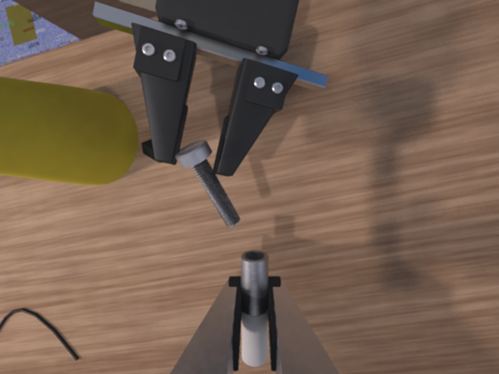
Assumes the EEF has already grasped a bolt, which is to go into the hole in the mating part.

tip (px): [233, 222]
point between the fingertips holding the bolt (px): [194, 169]
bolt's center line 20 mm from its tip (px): [214, 190]
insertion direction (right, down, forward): [0.00, 0.98, 0.21]
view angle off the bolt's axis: 59°
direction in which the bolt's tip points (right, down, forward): [0.40, 0.80, 0.44]
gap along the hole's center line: 12.9 mm
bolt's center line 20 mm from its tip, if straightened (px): [232, 182]
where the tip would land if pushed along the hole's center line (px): [233, 246]

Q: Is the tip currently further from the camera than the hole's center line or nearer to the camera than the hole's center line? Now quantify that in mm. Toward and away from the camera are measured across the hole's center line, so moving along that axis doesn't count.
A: 11.3 mm further

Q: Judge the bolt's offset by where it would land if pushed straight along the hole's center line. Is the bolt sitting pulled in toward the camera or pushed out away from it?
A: Pushed out away from the camera, 11.3 mm.

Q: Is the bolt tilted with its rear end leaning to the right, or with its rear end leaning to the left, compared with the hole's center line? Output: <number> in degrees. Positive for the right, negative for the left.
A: -24

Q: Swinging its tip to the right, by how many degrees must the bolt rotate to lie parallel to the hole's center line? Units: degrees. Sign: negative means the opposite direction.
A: -24

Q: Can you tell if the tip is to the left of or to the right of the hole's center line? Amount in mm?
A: 10.1 mm left

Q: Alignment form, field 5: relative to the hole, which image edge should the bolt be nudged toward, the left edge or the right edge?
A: Right edge

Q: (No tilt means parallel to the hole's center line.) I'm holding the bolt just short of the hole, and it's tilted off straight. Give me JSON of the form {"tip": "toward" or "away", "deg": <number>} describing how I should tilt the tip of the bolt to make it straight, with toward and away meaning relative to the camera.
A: {"tip": "toward", "deg": 16}
